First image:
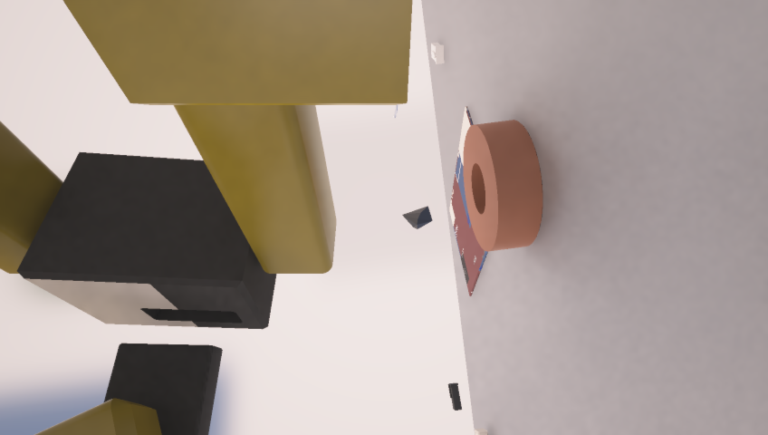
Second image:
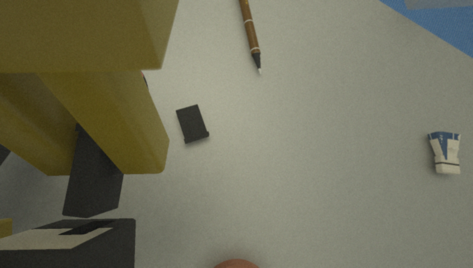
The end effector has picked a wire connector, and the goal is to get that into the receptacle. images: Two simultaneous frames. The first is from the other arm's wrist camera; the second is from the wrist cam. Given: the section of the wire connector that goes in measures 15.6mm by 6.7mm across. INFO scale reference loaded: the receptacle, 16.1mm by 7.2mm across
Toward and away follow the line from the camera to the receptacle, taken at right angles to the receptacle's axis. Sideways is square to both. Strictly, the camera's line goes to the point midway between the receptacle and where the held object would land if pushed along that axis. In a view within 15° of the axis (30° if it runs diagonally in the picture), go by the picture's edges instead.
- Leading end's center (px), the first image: (173, 345)
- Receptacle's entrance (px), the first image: (193, 316)
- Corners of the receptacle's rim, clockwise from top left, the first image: (138, 308), (235, 311), (243, 323), (155, 320)
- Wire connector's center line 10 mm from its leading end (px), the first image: (160, 407)
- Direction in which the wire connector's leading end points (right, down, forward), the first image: [0.01, -0.92, 0.39]
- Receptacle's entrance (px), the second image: (89, 226)
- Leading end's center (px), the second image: (92, 211)
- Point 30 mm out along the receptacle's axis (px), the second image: (95, 123)
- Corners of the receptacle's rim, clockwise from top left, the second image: (56, 235), (93, 220), (116, 220), (84, 234)
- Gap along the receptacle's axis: 5 mm
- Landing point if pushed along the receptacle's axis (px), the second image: (91, 229)
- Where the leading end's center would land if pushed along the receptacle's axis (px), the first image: (181, 319)
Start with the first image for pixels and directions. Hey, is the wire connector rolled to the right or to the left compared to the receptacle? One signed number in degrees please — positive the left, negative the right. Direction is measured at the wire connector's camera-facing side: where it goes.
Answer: 0
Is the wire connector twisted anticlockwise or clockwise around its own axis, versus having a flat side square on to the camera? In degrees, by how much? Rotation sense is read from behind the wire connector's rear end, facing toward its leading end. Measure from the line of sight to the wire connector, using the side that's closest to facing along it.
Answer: 22 degrees anticlockwise
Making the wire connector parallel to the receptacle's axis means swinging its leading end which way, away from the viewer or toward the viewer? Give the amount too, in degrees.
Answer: 7 degrees away
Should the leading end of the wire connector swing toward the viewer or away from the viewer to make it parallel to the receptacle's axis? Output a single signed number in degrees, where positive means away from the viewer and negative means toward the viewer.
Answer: +7
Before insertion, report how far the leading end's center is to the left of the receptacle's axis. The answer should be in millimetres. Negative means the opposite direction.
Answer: +2
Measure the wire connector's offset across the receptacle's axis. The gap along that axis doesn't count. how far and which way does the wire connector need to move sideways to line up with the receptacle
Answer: 2 mm right
